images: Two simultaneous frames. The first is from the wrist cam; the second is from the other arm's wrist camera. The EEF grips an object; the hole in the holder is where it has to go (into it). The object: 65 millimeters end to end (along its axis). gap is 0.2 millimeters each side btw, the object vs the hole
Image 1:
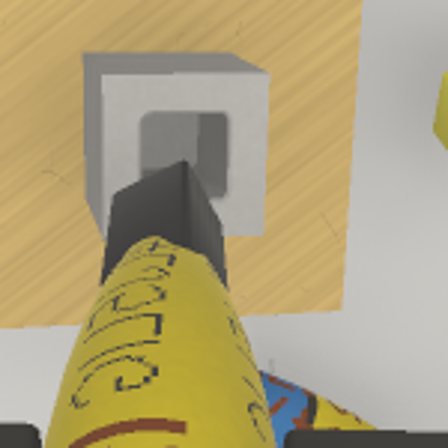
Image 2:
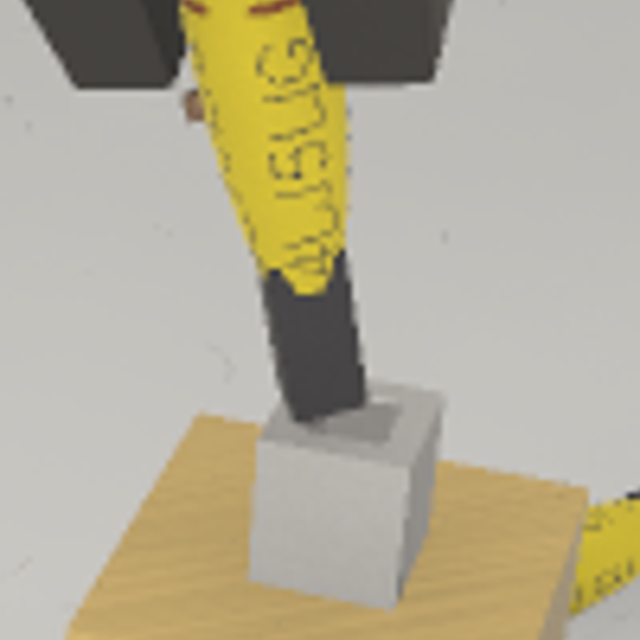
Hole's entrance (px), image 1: (185, 158)
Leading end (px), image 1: (167, 210)
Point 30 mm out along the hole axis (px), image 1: (278, 259)
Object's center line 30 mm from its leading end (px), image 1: (163, 403)
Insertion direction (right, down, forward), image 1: [-0.20, -0.33, 0.92]
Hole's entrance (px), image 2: (353, 415)
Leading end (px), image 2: (323, 395)
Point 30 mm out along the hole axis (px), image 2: (382, 117)
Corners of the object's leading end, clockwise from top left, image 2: (276, 384), (351, 364), (370, 406), (294, 426)
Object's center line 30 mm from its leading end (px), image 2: (275, 106)
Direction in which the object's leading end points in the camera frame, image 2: [0.20, 0.73, 0.65]
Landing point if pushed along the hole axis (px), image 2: (319, 430)
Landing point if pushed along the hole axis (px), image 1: (160, 199)
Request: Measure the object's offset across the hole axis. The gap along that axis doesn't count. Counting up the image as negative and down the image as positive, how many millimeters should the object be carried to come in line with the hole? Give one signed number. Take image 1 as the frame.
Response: -4 mm
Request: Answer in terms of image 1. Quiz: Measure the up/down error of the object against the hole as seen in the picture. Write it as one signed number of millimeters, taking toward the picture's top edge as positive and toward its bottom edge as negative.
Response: -4 mm
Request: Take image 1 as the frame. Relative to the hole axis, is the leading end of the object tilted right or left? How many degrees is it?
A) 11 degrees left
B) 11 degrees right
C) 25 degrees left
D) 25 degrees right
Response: B
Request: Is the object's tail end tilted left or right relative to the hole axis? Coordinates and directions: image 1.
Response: Left
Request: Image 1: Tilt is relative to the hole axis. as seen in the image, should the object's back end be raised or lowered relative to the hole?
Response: it should be raised.
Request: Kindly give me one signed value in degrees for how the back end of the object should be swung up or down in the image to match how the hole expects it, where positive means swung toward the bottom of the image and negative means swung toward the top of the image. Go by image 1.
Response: -8°
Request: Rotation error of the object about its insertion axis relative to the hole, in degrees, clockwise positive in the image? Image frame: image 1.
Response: -29
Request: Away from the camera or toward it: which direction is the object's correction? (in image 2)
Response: Away from the camera.
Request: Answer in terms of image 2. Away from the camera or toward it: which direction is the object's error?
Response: Toward the camera.
